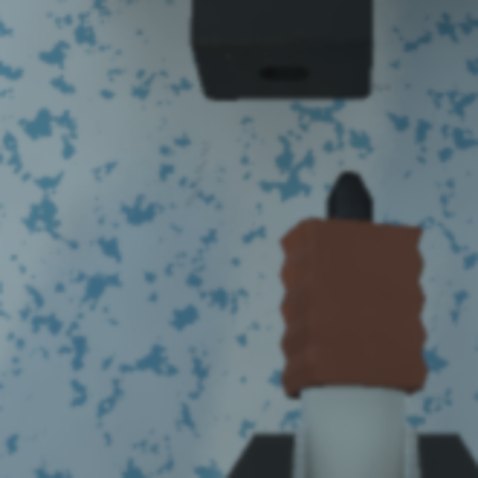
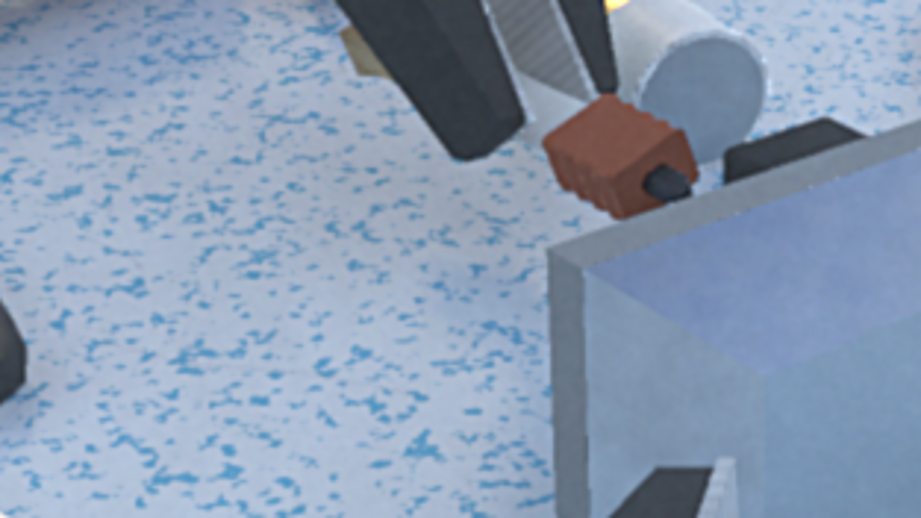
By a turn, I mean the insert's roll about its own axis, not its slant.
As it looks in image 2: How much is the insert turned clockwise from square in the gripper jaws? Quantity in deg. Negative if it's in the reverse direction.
-20
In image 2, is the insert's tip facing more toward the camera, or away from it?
Toward
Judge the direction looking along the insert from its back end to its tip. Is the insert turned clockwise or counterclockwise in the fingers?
Clockwise
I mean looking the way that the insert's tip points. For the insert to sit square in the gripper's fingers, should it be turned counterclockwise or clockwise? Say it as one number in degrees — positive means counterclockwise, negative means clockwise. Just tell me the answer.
20
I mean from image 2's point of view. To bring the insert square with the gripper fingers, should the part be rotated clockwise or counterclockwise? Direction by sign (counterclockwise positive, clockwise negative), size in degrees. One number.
-20
